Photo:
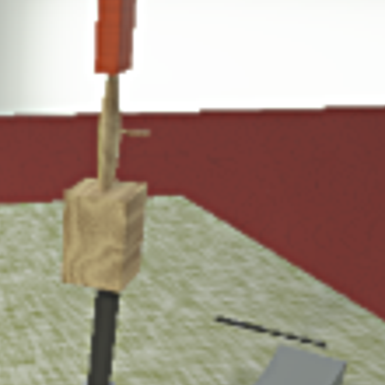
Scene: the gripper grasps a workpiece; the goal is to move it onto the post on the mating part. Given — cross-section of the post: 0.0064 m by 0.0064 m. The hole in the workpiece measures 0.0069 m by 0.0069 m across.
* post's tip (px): (108, 288)
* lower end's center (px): (101, 277)
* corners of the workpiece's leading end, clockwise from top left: (59, 282), (83, 262), (141, 271), (121, 293)
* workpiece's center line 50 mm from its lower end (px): (112, 81)
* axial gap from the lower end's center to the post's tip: 0.32 cm
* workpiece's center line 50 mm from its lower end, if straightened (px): (120, 81)
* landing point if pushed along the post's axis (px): (100, 288)
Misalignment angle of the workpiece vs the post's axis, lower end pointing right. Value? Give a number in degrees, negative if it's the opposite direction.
2
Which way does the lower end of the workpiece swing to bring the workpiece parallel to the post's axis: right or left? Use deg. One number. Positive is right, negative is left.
-2
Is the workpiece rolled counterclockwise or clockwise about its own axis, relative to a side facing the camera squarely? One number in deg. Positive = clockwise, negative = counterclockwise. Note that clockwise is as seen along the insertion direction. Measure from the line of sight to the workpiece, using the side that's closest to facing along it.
19
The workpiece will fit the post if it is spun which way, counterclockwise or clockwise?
counterclockwise
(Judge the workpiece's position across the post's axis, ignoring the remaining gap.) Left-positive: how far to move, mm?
-2.2 mm
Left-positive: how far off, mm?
2.2 mm
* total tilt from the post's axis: 2°
